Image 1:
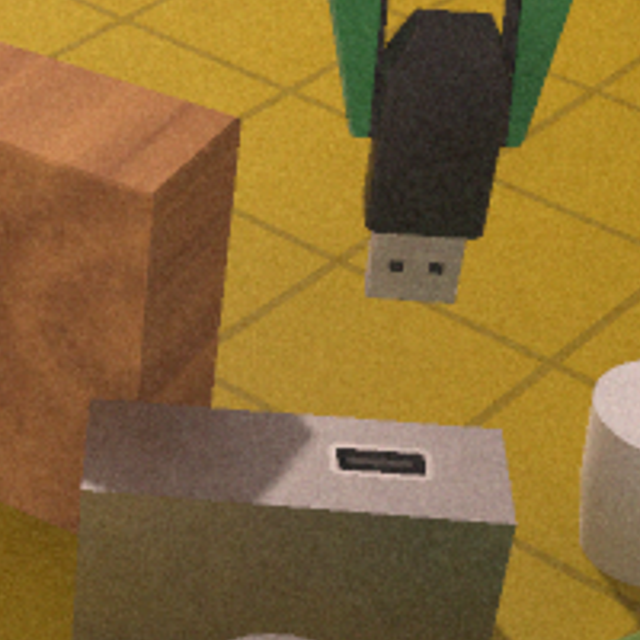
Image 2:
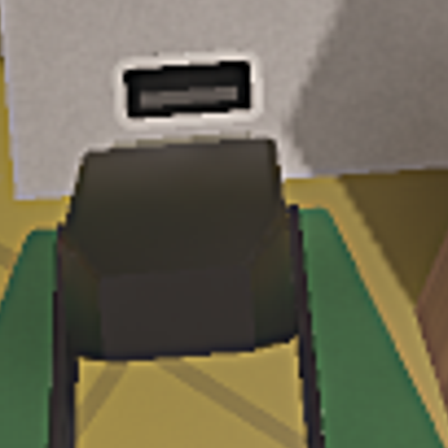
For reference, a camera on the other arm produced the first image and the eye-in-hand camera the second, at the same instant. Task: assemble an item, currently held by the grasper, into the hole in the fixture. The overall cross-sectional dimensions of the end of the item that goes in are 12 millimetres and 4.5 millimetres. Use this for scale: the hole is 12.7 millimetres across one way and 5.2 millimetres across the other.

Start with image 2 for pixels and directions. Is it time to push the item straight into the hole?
Yes. It's lined up and straight, so slide it straight in.

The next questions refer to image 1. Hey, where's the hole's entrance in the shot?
(380, 461)

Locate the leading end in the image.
(409, 292)

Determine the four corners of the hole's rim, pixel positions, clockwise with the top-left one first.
(336, 447), (424, 454), (426, 476), (337, 469)

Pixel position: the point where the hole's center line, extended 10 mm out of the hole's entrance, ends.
(390, 407)

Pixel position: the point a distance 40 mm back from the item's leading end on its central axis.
(453, 32)

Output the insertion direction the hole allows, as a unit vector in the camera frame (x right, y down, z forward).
[0.00, 0.81, 0.59]

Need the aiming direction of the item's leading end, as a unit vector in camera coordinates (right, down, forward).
[0.00, 0.81, 0.59]

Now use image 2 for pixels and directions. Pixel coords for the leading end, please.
(185, 161)

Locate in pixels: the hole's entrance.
(188, 89)

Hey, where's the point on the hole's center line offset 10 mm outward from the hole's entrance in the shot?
(187, 111)

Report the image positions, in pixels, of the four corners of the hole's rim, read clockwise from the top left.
(122, 69), (249, 59), (253, 110), (126, 119)

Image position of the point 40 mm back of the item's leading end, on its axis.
(177, 306)

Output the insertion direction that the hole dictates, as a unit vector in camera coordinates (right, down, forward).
[-0.01, -0.06, 1.00]

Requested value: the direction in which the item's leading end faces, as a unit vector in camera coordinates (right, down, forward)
[0.00, -0.06, 1.00]

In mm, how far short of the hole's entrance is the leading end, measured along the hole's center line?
29.9 mm

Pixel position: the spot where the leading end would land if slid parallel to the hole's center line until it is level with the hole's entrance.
(188, 90)

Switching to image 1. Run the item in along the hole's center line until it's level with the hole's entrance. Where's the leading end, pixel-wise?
(380, 461)
